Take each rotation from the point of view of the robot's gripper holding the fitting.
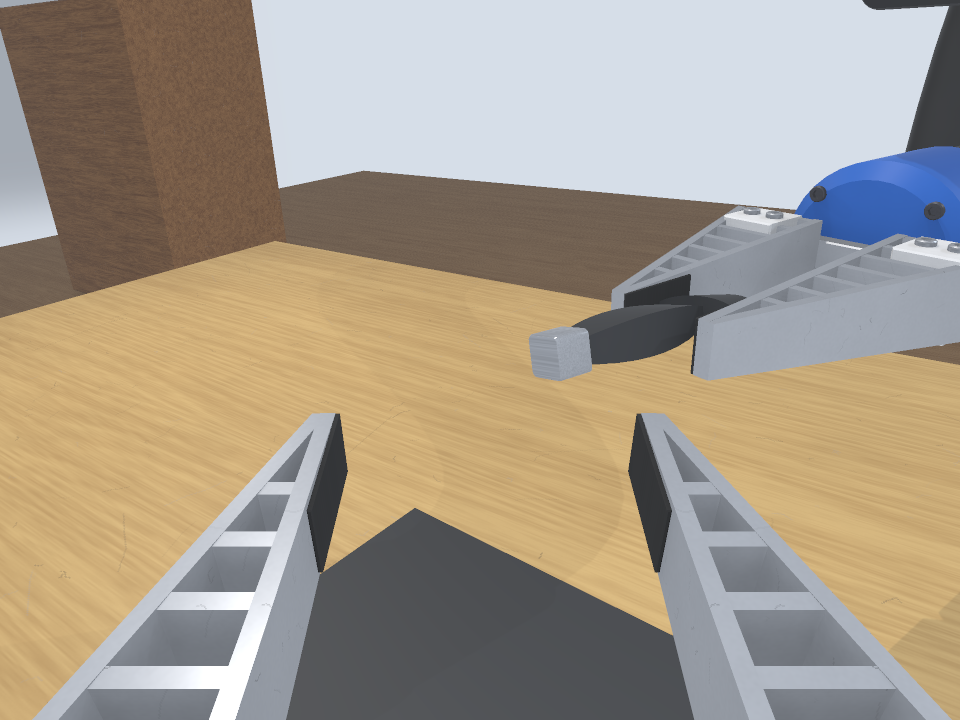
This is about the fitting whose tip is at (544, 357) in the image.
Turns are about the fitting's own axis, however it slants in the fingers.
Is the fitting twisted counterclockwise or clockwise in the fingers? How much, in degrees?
clockwise, 14°
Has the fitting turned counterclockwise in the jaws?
no
